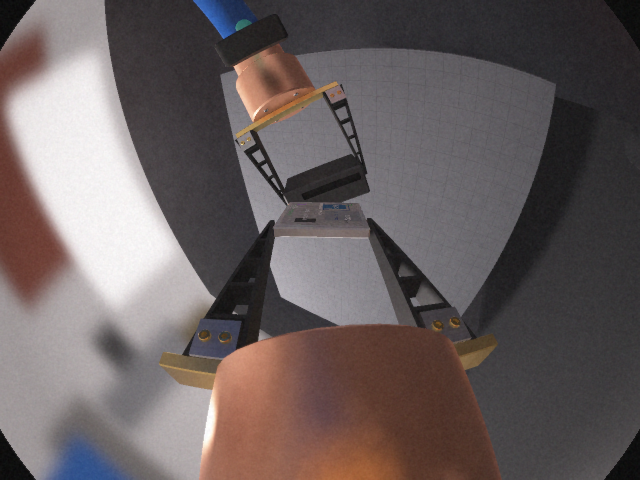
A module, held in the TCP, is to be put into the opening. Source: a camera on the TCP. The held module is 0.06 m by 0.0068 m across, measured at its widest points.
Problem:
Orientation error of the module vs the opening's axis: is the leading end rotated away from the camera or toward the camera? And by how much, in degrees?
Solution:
away, 10 degrees
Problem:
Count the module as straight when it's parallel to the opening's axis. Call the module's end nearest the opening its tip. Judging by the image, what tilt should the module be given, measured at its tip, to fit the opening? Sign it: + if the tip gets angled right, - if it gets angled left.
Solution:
-3°
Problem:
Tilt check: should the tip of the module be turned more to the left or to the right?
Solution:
left
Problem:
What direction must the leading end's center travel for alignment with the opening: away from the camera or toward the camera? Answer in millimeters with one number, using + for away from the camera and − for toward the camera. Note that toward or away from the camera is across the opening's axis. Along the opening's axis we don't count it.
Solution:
-3.6
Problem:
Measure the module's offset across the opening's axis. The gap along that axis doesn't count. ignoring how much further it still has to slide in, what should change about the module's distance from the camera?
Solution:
make it closer
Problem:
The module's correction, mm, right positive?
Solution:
10.2 mm
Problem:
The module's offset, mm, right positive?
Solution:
-10.2 mm
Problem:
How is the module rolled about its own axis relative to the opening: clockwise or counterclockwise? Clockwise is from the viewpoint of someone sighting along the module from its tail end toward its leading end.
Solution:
clockwise
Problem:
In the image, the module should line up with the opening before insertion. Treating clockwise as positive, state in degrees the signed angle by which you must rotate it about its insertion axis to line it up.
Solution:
-21°
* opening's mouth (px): (331, 186)
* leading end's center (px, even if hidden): (324, 205)
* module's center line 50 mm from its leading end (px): (321, 226)
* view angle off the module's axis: 16 degrees
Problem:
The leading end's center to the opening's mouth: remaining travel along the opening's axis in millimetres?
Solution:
Unclear from this far: roughly 16 to 39 mm. A closer look would help.
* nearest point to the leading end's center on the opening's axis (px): (335, 199)
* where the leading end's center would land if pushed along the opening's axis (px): (321, 191)
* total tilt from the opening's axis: 11 degrees
